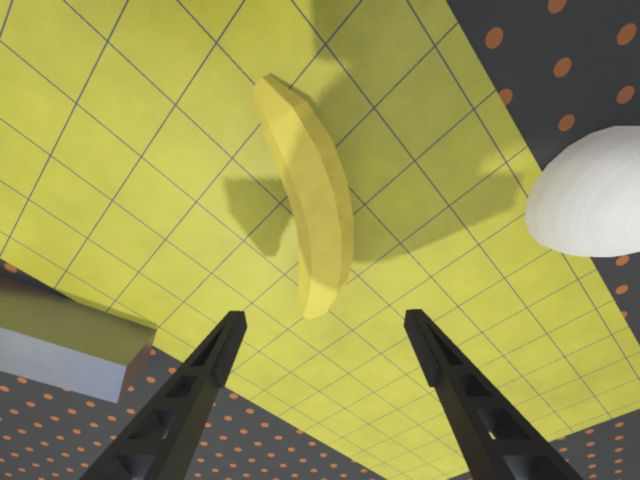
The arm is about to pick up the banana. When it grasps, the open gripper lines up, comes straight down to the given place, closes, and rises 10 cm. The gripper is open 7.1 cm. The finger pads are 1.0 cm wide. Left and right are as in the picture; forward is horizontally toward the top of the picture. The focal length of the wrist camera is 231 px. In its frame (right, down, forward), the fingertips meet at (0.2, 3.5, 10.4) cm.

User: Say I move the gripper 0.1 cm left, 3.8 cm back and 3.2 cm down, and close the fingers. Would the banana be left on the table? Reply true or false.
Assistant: true

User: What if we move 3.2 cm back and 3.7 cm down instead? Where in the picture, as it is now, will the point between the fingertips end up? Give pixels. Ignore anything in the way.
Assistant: (324, 314)

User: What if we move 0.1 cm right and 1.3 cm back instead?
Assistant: (327, 339)

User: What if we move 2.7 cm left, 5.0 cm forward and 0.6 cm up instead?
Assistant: (245, 216)
